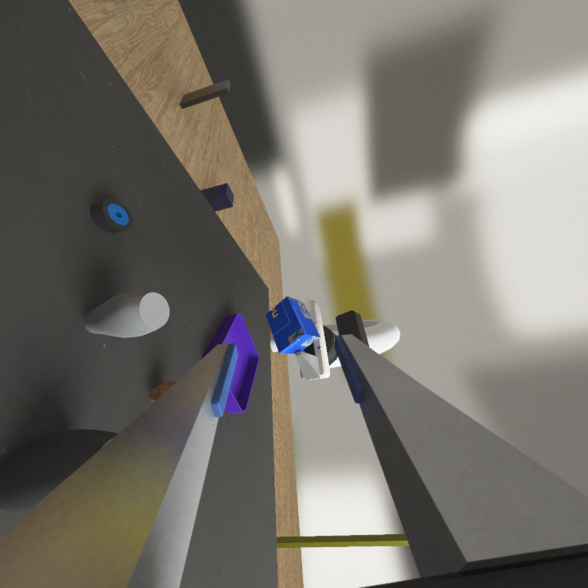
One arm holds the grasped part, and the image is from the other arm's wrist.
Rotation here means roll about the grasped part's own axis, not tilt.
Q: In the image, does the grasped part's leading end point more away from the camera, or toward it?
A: toward
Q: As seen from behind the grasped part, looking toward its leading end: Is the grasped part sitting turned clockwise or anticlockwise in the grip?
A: clockwise
